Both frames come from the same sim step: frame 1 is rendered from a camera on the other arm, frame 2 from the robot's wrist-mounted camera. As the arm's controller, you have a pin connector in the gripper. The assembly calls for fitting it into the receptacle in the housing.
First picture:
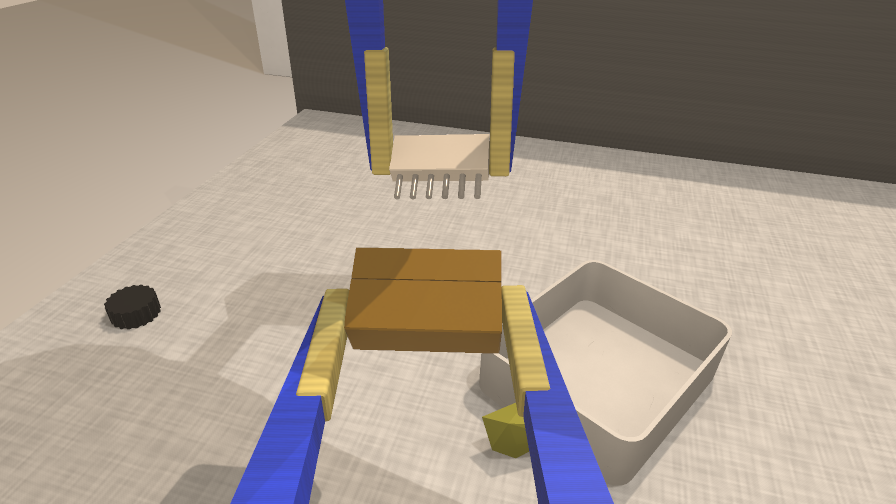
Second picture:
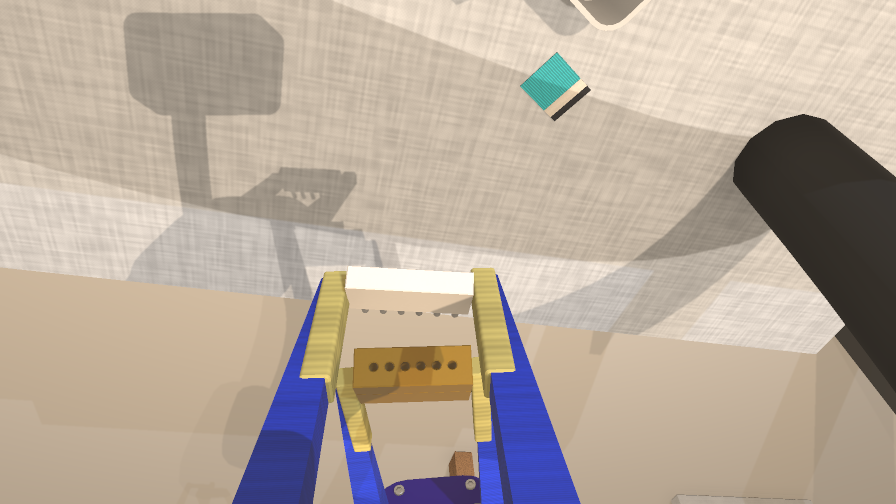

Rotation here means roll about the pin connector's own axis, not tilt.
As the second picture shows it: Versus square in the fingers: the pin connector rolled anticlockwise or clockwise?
Clockwise
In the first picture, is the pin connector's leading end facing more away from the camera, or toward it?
Toward
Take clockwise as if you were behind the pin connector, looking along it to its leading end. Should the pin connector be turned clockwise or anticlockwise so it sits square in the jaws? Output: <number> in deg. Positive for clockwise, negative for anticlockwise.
-4
